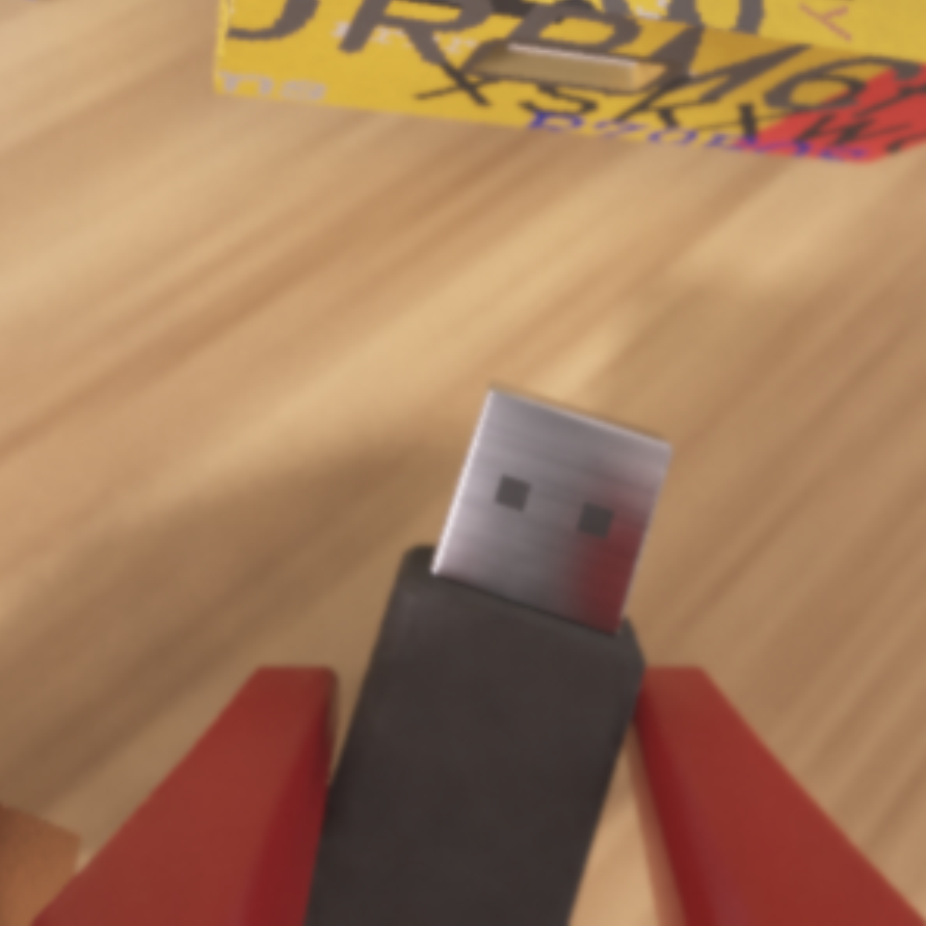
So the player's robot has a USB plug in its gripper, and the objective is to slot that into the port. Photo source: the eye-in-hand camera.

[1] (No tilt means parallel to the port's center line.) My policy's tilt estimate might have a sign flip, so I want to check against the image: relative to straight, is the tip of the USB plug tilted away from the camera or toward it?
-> The tip is tilted toward the camera.

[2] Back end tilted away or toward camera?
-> away

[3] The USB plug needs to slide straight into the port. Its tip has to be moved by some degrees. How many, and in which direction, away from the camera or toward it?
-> 8 degrees, away from the camera.

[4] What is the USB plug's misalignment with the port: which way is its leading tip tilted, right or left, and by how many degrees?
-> Right, 19 degrees

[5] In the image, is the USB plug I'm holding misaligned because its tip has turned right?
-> Yes
